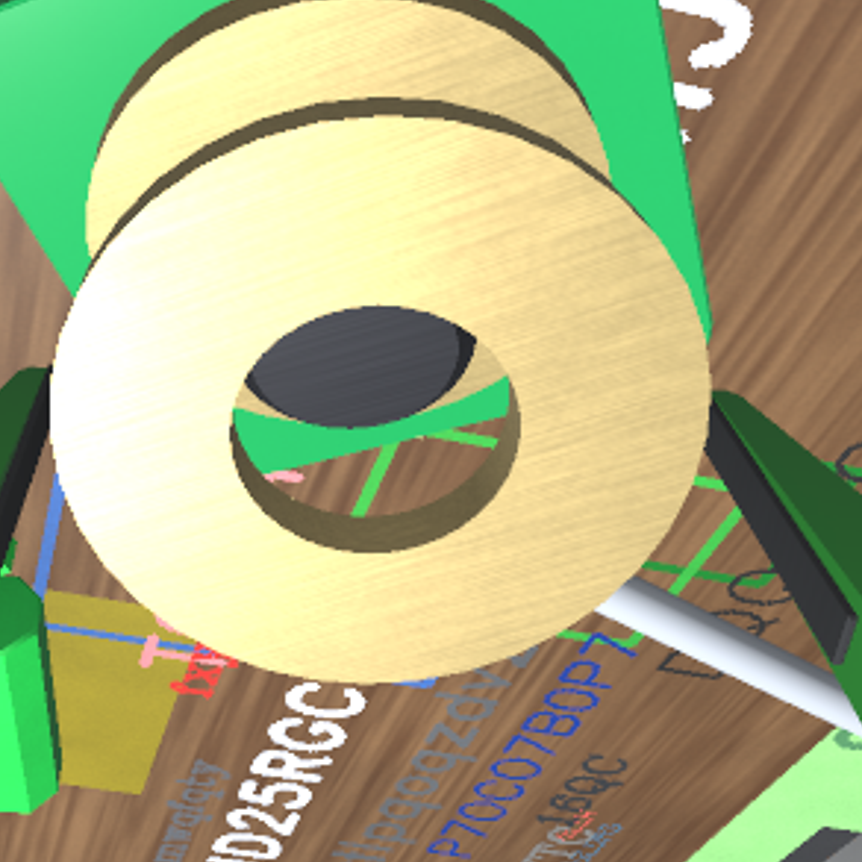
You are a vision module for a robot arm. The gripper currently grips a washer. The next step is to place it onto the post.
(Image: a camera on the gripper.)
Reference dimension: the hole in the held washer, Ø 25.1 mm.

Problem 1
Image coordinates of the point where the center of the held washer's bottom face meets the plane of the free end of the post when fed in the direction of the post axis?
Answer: (364, 342)
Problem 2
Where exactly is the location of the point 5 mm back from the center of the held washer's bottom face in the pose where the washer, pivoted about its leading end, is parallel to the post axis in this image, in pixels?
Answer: (372, 443)
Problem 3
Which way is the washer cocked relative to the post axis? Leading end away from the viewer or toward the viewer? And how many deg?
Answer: away, 15°
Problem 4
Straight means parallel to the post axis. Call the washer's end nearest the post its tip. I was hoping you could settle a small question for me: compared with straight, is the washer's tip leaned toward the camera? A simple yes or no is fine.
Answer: No
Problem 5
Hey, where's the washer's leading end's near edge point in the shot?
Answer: (344, 98)
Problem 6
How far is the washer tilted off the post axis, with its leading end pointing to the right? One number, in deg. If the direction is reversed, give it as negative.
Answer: -1
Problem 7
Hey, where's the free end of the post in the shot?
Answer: (353, 356)
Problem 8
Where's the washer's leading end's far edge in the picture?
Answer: (388, 641)
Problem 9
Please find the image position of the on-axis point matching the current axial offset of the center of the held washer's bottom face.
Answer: (357, 416)
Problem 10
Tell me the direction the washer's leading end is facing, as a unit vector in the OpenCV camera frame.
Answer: [0.04, -0.46, 0.89]
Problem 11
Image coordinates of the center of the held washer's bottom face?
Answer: (369, 403)
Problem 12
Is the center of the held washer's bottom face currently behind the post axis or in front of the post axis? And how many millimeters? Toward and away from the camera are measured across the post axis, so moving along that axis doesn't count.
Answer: in front, 2 mm
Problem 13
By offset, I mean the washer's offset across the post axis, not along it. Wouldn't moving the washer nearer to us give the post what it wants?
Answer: No
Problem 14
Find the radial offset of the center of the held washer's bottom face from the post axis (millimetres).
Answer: 2 mm
